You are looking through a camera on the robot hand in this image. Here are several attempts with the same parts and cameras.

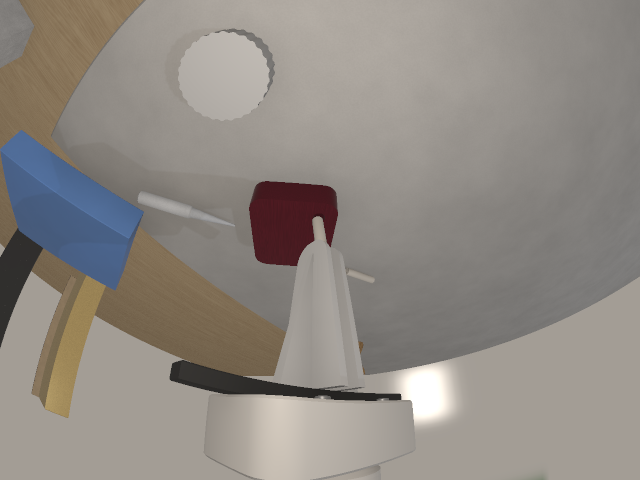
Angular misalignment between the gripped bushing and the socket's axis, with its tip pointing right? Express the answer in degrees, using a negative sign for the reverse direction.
-6
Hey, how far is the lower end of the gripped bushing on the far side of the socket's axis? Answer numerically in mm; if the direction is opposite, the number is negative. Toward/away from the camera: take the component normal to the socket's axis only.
-1.0
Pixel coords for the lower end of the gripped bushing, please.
(317, 220)
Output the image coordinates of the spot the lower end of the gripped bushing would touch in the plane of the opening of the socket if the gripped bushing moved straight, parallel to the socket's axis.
(317, 216)
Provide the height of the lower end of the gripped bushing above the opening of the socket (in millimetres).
3.5 mm

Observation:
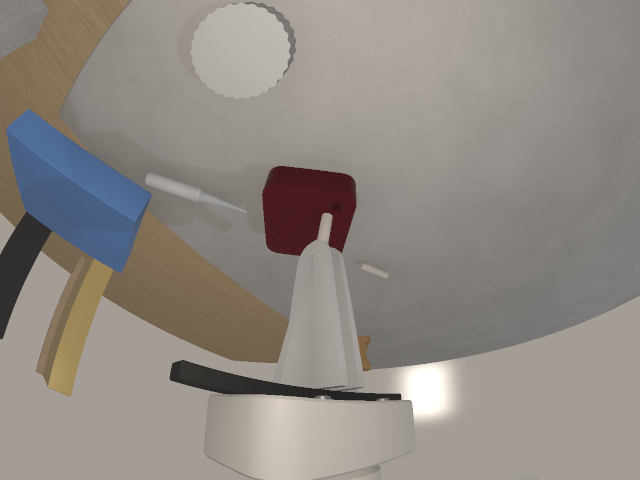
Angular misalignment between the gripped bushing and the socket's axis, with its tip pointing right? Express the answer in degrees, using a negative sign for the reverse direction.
5
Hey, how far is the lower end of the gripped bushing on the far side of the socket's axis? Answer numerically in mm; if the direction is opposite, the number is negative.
5.9
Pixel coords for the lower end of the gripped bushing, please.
(327, 216)
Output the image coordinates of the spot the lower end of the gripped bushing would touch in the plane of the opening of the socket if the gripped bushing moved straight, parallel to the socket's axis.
(327, 214)
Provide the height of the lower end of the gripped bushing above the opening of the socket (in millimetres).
2.0 mm

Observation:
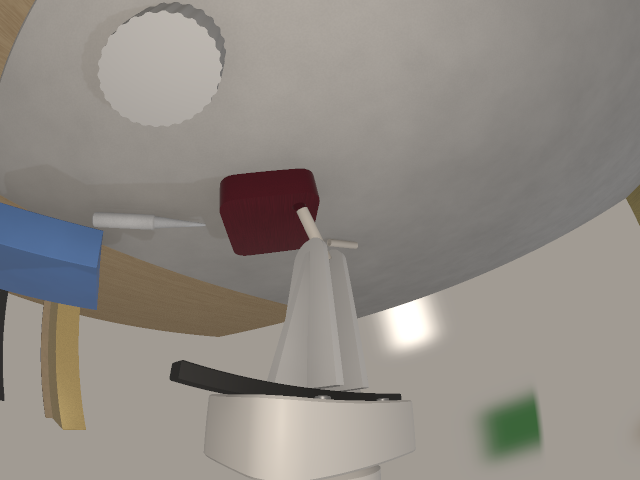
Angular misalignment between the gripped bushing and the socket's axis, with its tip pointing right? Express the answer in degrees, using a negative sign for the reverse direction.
-14
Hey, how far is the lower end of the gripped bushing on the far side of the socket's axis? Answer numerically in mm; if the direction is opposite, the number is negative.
1.3
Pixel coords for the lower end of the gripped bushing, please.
(301, 209)
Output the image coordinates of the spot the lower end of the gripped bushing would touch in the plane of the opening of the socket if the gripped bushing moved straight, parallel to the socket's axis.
(301, 207)
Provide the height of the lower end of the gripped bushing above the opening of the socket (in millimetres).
1.4 mm

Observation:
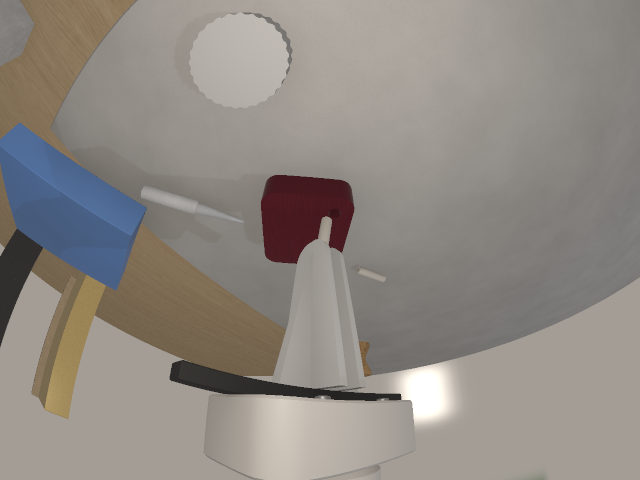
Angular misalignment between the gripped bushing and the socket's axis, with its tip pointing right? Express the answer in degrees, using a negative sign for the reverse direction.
7
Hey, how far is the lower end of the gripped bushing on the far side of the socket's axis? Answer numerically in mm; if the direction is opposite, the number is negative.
5.3
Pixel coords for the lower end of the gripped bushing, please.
(326, 220)
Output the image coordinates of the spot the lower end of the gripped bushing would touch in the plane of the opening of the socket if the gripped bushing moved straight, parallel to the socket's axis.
(326, 219)
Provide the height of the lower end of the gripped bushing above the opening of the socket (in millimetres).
0.6 mm

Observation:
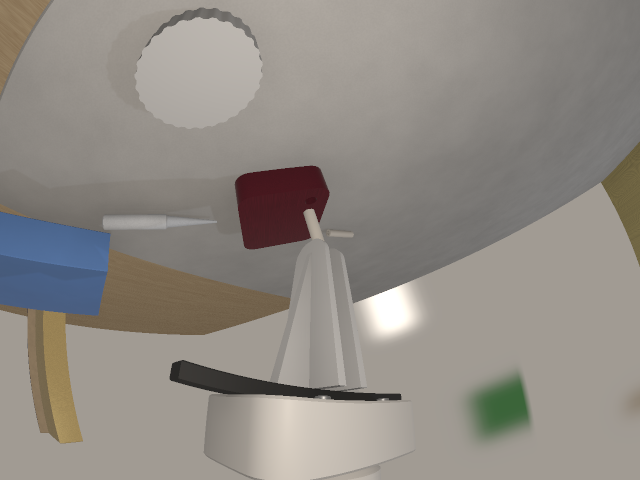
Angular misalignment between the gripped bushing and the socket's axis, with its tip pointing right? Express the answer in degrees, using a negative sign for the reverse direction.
0
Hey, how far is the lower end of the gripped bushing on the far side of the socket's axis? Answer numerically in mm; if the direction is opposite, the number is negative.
-2.5
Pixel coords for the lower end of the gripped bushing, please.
(308, 211)
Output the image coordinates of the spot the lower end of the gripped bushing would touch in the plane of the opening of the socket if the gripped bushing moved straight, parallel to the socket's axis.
(305, 200)
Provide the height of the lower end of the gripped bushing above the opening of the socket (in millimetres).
8.3 mm

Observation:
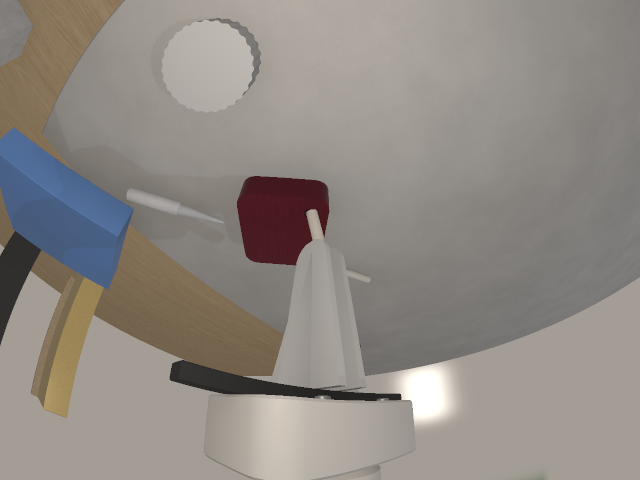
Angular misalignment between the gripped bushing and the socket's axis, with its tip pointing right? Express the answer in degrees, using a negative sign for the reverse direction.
-13
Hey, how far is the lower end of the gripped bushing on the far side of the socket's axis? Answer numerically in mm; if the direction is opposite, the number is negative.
-2.1
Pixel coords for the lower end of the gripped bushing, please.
(311, 212)
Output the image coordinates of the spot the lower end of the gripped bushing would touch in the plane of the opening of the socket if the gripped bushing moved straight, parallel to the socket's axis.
(311, 211)
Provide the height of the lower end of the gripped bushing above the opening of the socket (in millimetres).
1.2 mm

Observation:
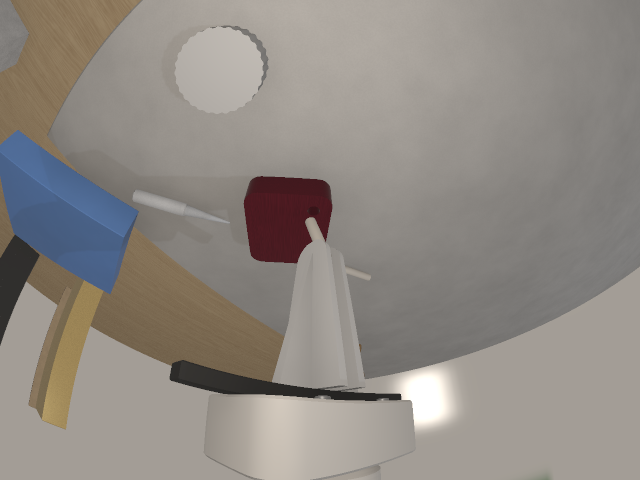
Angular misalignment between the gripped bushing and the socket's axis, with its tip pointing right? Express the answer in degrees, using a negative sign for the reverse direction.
-15
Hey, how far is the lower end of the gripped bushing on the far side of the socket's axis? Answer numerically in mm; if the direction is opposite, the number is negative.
2.0
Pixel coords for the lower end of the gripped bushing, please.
(310, 221)
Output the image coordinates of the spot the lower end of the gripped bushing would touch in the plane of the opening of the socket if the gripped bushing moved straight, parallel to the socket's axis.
(310, 213)
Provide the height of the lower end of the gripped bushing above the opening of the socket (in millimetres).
7.2 mm

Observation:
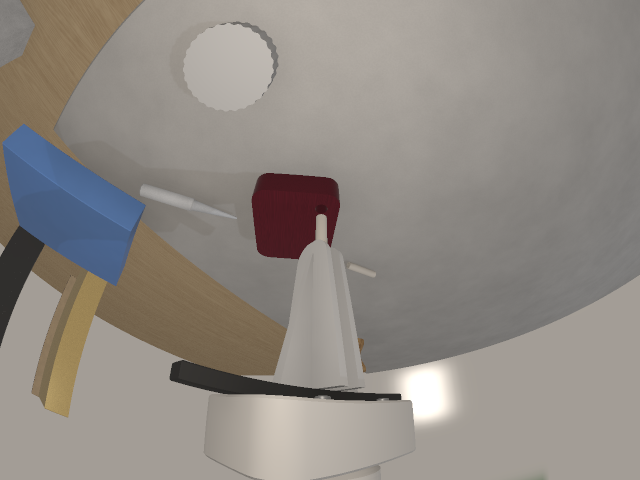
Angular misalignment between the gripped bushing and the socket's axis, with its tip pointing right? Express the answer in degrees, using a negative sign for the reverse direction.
0
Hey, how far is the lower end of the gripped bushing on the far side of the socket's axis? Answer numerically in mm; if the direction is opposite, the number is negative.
0.0
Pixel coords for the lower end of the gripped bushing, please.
(321, 218)
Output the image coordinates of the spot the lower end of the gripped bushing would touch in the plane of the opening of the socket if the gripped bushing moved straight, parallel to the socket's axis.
(321, 209)
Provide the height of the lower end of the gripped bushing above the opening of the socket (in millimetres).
7.8 mm
